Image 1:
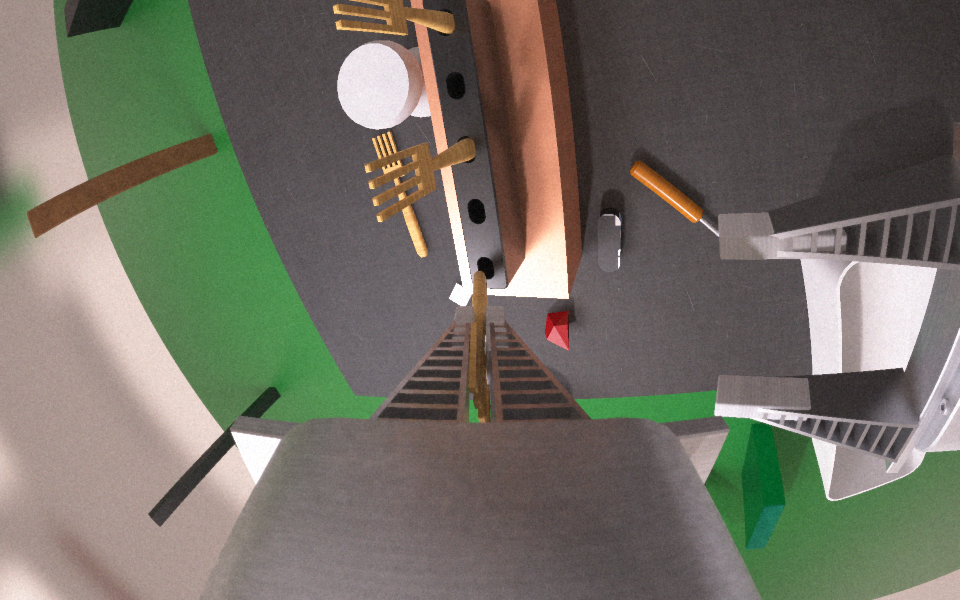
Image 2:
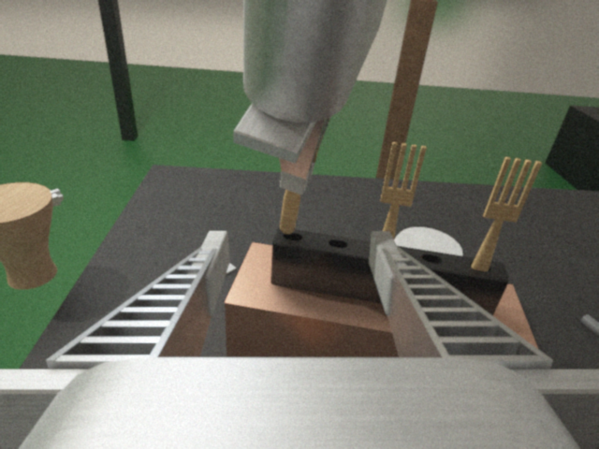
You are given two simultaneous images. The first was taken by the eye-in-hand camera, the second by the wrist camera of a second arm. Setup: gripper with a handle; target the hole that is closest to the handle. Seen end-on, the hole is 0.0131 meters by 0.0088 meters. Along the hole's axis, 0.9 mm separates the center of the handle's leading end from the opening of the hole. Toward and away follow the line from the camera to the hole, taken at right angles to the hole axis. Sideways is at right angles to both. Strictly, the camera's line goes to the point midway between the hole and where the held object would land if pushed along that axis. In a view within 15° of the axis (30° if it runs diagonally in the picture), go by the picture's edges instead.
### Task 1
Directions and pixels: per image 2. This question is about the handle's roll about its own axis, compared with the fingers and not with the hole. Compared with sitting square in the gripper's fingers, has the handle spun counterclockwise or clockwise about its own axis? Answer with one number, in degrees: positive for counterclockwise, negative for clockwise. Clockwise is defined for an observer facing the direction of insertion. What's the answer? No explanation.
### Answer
13.5
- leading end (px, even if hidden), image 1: (480, 277)
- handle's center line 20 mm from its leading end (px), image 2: (289, 214)

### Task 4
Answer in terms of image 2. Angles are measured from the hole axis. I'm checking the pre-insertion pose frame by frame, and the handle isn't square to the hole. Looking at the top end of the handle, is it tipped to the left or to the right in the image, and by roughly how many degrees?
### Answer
To the right, about 3.1°

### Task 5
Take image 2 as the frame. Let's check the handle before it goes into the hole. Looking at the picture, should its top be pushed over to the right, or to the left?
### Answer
Left
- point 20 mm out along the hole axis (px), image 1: (471, 286)
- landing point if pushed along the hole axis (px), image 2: (286, 232)

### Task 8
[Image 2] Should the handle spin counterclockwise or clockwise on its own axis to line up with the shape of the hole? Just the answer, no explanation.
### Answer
clockwise

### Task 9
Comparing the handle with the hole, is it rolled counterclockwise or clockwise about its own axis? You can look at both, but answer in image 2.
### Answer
counterclockwise

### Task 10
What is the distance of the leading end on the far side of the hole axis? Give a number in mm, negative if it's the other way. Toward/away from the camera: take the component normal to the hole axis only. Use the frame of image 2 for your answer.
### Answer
4.2
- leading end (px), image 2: (286, 231)

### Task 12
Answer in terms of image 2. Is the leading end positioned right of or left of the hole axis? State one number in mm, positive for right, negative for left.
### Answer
-4.4

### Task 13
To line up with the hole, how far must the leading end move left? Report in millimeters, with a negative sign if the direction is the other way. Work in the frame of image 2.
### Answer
-4.4
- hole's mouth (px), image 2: (292, 236)
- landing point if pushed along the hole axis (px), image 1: (480, 276)
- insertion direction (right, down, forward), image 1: [0.35, -0.50, 0.79]

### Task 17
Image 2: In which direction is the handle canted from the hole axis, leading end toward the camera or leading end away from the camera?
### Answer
away

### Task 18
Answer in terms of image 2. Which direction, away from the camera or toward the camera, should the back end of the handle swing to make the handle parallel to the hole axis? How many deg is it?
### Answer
22.3° away
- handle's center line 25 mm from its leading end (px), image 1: (480, 295)
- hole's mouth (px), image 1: (485, 268)

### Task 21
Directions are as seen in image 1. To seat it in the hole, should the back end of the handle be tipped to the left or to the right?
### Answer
left

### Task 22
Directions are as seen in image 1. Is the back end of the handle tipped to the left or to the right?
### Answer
right

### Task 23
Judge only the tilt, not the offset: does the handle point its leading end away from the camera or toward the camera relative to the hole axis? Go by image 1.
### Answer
away

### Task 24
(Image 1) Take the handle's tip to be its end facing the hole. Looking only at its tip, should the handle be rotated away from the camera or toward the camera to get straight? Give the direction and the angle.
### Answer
Toward the camera, 19.4°
